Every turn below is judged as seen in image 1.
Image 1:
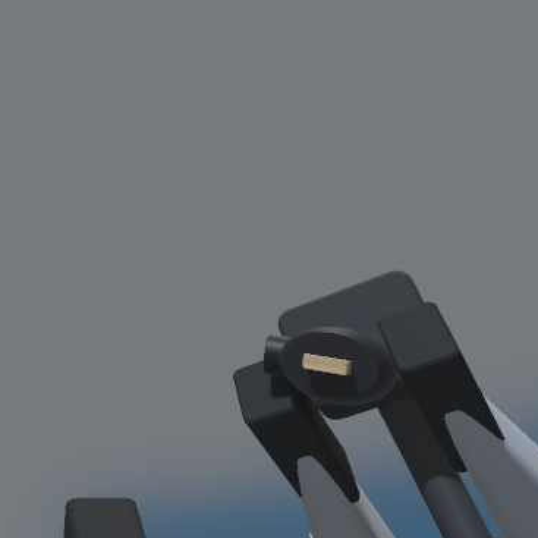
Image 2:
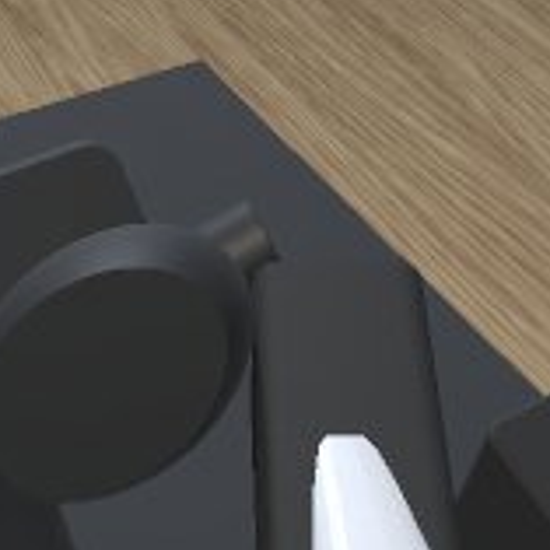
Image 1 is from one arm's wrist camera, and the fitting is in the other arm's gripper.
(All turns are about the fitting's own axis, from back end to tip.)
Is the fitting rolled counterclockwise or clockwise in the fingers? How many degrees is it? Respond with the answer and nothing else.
30 degrees clockwise

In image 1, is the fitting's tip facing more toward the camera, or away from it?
Toward

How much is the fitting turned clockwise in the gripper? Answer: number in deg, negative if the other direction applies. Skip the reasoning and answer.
30
